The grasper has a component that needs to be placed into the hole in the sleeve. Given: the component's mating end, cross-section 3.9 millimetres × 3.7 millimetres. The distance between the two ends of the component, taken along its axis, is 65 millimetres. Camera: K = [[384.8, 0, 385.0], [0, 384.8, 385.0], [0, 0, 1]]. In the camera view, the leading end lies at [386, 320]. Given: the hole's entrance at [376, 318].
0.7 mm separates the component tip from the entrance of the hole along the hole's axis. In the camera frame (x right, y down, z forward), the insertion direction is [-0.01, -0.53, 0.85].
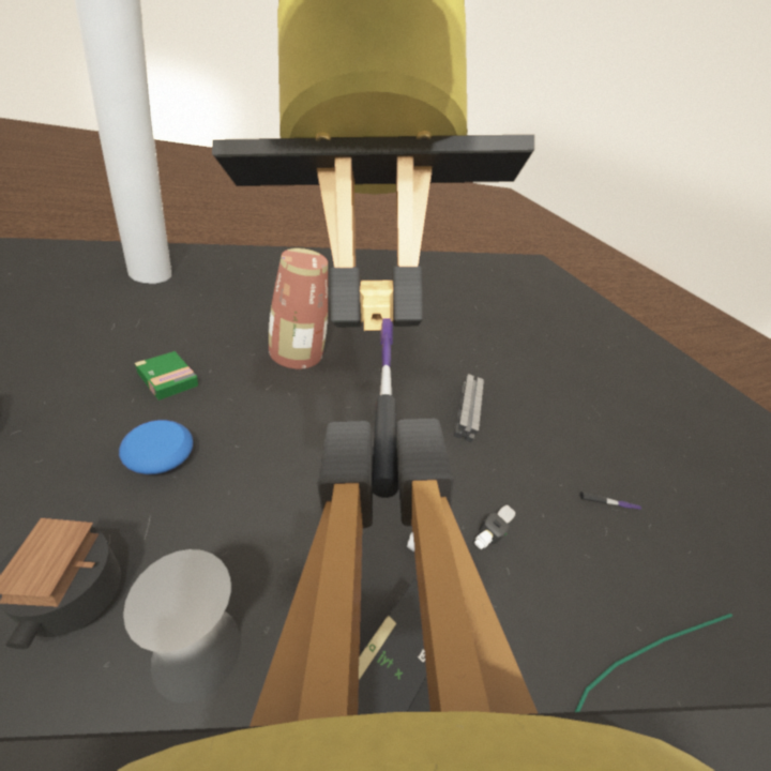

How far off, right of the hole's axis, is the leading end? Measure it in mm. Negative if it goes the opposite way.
3.4
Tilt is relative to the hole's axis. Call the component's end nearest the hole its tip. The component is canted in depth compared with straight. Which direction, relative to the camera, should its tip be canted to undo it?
Away from the camera
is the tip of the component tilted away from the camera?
no
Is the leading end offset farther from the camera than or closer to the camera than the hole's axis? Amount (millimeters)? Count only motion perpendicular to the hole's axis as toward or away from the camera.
farther, 0.5 mm
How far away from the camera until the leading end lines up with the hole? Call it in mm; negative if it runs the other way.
-0.5
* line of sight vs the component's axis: 33°
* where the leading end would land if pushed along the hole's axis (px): [386, 320]
